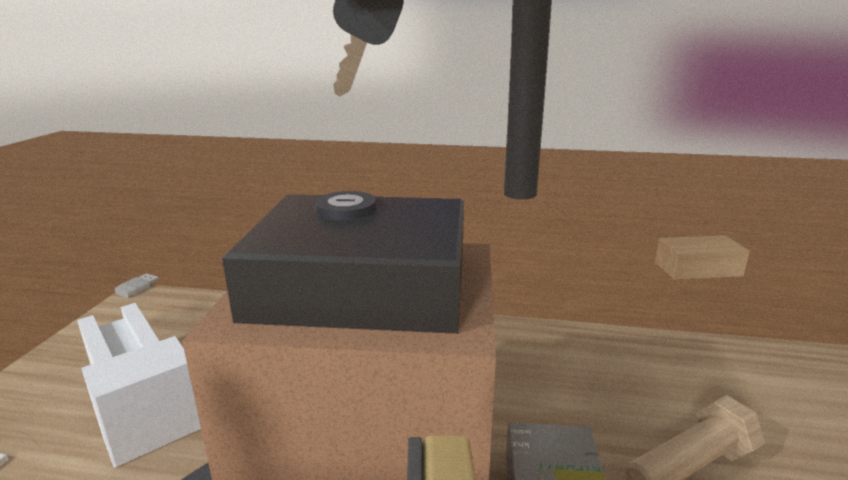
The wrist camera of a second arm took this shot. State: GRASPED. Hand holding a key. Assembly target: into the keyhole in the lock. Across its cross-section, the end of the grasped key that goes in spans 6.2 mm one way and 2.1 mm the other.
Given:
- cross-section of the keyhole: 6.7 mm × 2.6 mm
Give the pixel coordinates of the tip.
(338, 94)

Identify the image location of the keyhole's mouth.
(345, 200)

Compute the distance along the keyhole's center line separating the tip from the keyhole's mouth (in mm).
36.3

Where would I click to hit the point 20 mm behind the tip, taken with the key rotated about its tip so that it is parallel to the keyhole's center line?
(334, 28)

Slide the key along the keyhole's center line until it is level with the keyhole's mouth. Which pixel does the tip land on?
(345, 199)

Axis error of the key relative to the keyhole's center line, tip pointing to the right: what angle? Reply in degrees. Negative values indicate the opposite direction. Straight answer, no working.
-19.5

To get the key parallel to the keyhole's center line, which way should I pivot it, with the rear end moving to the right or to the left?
Left

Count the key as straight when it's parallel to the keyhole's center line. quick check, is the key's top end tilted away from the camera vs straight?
no
